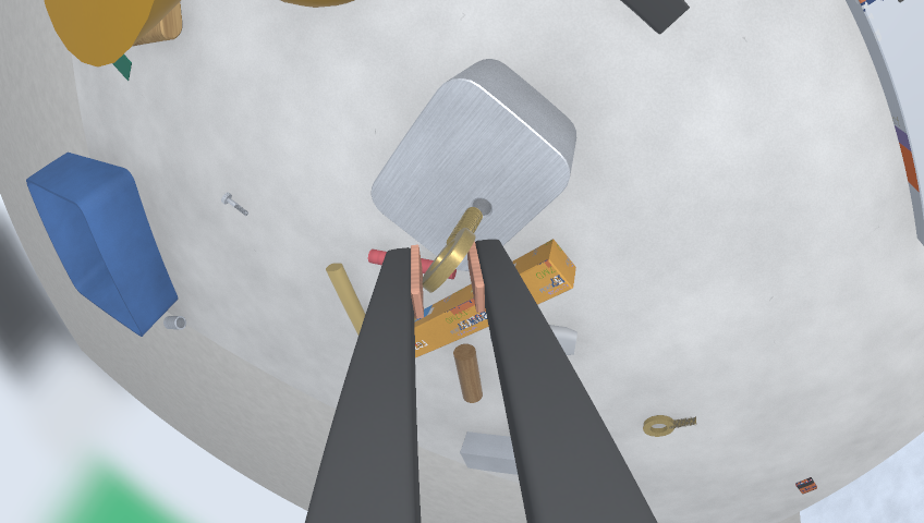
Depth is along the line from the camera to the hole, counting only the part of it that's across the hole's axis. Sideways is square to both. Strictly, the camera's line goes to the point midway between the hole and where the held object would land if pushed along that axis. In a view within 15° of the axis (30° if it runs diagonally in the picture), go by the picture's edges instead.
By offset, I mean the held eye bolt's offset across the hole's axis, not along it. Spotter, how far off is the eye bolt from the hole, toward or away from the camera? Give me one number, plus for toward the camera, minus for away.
-1 mm
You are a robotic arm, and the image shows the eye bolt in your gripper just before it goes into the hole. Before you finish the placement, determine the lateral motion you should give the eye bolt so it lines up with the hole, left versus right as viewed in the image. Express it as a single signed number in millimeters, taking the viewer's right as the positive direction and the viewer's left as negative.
+1 mm
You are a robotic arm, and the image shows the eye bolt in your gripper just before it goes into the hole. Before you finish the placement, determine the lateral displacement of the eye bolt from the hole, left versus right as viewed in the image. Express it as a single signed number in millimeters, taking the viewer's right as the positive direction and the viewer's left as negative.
-1 mm
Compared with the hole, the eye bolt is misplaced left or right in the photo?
Left
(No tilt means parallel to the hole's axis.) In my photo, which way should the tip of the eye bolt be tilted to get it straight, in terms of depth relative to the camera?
Away from the camera
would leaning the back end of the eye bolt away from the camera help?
no
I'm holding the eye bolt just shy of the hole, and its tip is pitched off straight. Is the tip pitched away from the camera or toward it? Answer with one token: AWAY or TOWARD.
TOWARD
